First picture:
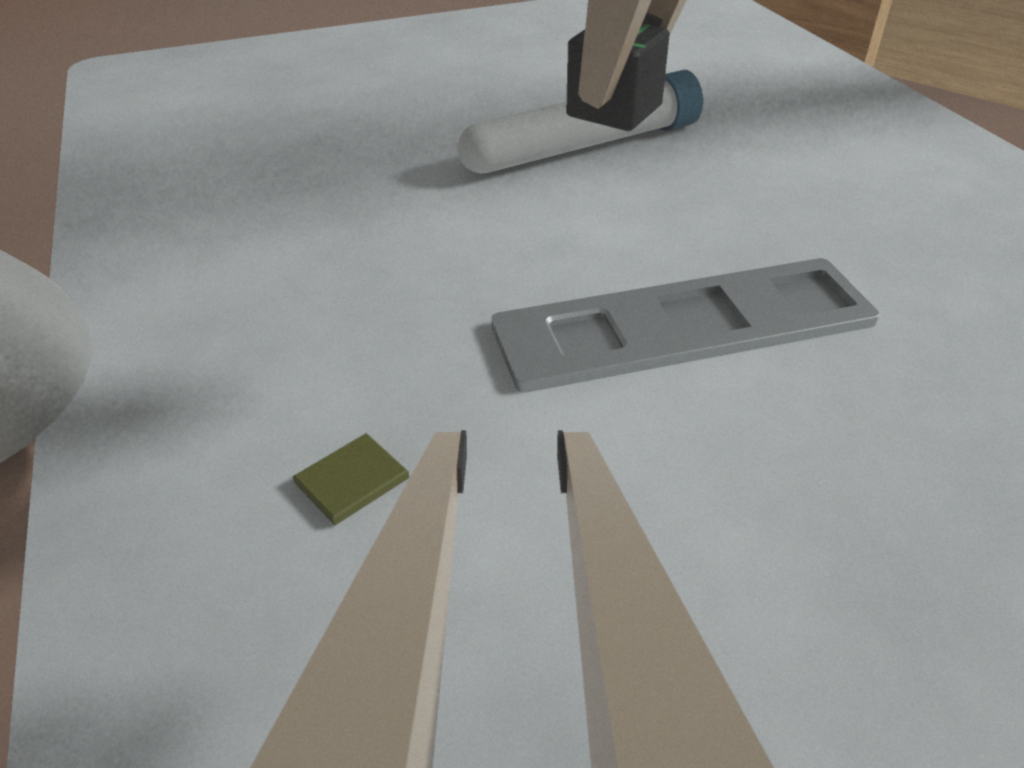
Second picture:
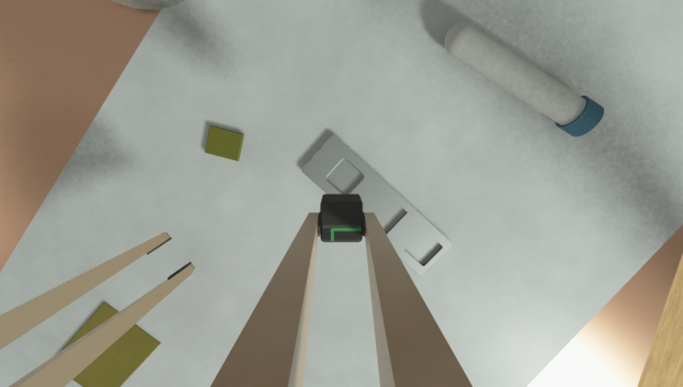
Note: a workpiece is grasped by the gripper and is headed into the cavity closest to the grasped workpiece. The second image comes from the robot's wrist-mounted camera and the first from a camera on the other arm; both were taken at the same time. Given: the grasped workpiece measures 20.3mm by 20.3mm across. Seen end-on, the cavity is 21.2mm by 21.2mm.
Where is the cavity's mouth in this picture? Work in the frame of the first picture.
[585, 331]
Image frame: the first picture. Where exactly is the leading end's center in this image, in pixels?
[614, 110]
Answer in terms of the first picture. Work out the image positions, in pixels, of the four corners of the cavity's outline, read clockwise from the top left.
[547, 318], [604, 309], [625, 345], [566, 355]
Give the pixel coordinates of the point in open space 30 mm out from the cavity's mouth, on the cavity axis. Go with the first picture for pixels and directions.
[590, 259]
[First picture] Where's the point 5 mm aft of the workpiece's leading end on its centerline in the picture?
[615, 92]
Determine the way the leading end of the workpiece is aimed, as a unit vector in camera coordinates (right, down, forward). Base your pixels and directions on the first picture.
[0.02, 0.73, 0.68]
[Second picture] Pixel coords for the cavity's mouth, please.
[345, 177]
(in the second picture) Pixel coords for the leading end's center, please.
[341, 212]
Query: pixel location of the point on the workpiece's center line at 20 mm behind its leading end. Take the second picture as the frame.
[341, 222]
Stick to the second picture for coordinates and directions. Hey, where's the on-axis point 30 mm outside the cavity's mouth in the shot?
[346, 183]
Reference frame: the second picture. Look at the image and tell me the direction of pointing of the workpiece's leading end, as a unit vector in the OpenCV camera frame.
[-0.01, -0.18, 0.98]
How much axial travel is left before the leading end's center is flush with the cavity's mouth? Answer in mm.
83.7 mm
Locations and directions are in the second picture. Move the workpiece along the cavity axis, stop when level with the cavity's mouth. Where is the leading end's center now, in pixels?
[338, 186]
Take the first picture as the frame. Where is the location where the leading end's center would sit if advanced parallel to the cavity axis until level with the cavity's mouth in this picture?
[595, 346]
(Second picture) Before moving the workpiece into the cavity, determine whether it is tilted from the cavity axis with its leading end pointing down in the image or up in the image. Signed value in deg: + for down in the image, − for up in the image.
0
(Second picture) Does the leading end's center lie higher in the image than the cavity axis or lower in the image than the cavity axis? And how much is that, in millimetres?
Lower, 6.9 mm
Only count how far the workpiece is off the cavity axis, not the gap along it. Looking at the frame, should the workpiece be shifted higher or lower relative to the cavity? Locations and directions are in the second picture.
Higher
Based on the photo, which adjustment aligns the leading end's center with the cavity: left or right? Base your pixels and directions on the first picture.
Left
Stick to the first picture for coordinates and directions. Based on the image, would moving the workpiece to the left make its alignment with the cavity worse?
No
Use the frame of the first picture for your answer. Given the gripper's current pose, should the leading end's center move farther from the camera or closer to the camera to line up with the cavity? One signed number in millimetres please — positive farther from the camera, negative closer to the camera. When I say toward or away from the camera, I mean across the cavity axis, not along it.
+7.9
